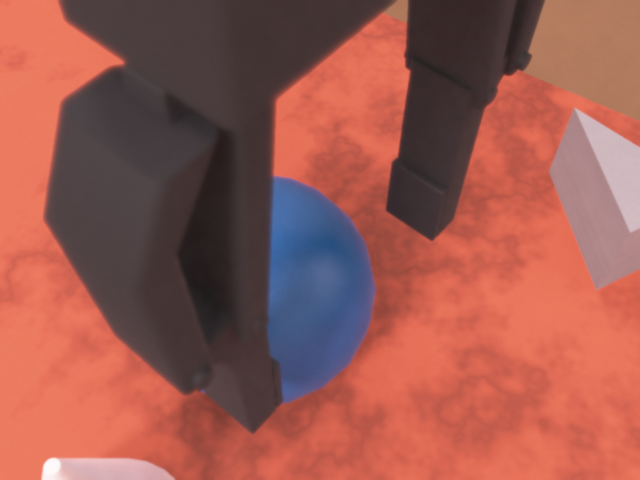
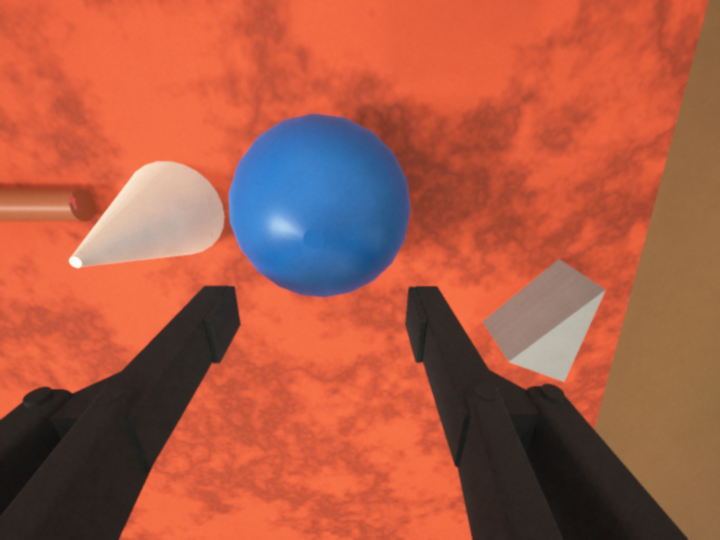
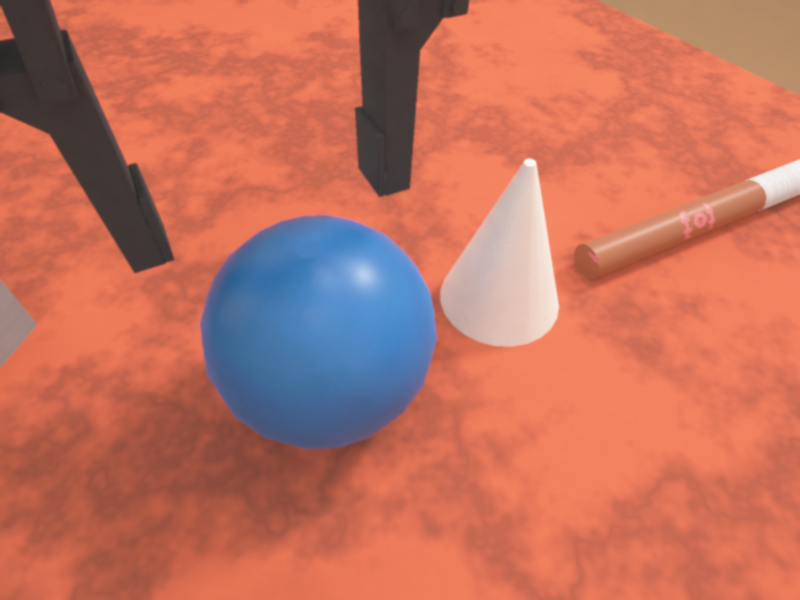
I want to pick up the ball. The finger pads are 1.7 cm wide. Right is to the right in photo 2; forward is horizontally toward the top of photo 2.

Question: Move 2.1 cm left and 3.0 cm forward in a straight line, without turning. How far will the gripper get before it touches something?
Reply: About 1.9 cm
